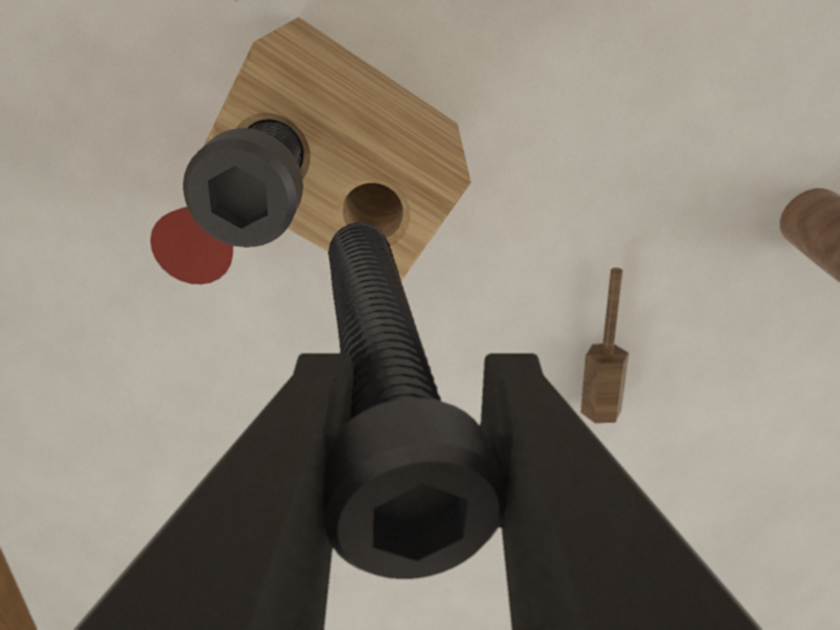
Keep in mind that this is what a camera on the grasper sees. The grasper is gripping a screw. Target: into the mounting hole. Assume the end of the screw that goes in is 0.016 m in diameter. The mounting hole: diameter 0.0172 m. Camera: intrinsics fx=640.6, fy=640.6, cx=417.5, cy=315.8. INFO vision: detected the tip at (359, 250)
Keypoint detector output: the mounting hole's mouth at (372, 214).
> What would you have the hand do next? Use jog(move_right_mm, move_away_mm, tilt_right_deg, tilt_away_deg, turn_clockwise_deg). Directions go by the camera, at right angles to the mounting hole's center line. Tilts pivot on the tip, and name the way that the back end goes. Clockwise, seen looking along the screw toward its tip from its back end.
jog(1.8, -2.6, -9, 2, 0)
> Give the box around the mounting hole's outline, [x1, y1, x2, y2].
[341, 185, 403, 243]
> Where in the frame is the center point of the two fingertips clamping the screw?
(418, 398)
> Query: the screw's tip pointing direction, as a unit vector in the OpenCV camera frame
[-0.17, -0.49, 0.86]
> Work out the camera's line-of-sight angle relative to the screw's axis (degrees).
24
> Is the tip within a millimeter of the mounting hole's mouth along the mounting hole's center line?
no
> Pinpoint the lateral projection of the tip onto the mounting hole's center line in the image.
(367, 242)
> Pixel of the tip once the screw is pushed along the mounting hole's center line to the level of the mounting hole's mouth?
(364, 222)
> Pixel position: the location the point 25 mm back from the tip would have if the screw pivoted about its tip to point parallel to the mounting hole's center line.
(350, 296)
